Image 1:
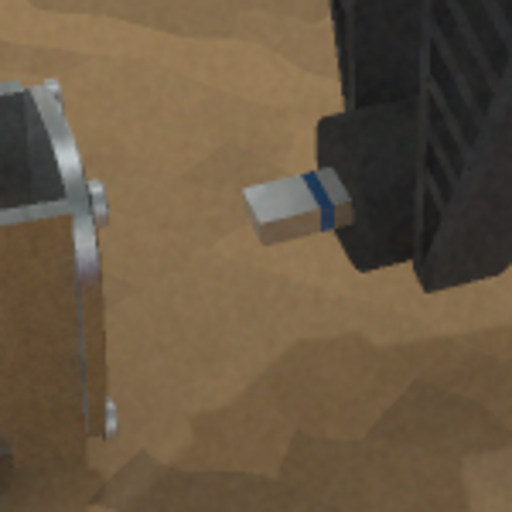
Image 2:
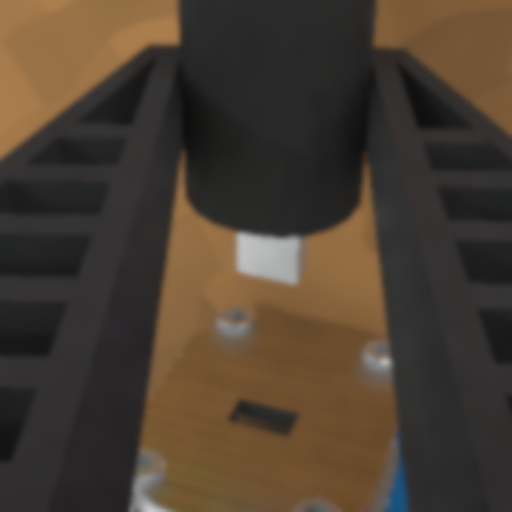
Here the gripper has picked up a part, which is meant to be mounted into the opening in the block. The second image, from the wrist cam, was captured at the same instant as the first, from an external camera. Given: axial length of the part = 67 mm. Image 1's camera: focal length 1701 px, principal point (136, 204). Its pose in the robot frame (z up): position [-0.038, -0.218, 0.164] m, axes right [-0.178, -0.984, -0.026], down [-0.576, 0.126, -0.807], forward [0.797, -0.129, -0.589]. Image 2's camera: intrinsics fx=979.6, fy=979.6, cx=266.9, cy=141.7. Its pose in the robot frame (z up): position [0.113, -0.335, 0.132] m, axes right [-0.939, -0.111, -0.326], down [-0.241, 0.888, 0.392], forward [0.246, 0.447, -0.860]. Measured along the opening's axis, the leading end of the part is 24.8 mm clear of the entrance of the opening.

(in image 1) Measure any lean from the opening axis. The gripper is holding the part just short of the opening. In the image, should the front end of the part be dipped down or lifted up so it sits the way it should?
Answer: up

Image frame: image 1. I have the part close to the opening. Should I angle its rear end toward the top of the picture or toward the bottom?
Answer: Bottom

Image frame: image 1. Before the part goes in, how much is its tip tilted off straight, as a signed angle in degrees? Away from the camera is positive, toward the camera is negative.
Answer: +4°

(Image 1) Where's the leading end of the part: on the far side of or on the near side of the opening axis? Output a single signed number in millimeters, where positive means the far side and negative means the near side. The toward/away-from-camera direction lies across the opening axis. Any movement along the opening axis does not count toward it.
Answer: -0.2

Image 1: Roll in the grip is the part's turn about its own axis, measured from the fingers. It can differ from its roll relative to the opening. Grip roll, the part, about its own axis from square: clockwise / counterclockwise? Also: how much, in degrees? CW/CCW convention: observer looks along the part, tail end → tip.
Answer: 18° clockwise

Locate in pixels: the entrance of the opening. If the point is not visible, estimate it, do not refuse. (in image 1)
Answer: (72, 249)

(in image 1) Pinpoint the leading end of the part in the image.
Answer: (252, 217)

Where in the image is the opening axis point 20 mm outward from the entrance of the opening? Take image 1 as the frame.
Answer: (217, 222)

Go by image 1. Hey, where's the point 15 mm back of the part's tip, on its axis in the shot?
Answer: (357, 191)

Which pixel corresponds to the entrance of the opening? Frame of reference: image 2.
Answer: (263, 417)

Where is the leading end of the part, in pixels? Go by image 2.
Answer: (271, 269)

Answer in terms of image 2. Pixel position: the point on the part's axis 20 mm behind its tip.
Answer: (274, 137)

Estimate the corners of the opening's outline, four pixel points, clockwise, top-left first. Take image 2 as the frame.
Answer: (239, 398), (299, 413), (288, 437), (226, 420)

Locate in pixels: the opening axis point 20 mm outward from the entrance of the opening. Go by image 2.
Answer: (268, 299)

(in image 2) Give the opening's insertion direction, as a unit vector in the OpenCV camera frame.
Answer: [-0.04, 0.90, 0.43]

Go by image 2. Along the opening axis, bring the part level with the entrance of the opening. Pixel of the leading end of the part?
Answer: (265, 417)

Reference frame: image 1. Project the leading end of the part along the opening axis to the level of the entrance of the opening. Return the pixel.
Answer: (72, 250)
